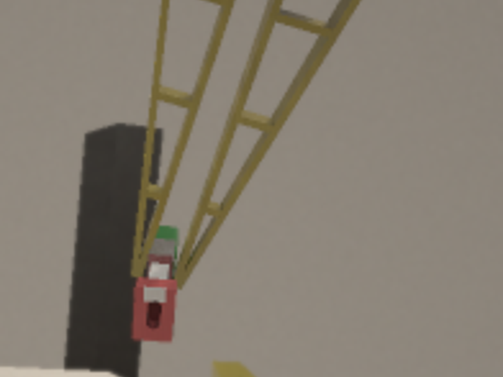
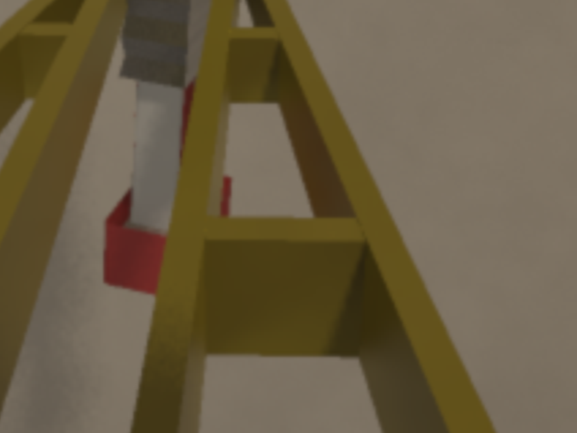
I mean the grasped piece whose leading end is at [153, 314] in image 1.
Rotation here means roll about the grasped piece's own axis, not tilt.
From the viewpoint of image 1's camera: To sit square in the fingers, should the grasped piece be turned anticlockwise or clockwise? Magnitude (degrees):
Clockwise, 13°
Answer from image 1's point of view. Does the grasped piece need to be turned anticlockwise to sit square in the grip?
No
